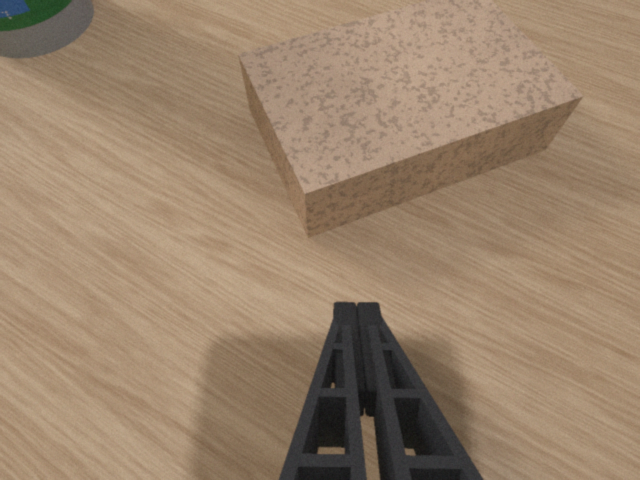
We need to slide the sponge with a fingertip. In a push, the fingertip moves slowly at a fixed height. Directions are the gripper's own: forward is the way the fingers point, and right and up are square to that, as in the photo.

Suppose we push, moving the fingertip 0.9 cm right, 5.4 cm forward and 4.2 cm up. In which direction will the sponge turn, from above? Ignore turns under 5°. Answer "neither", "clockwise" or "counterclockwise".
clockwise
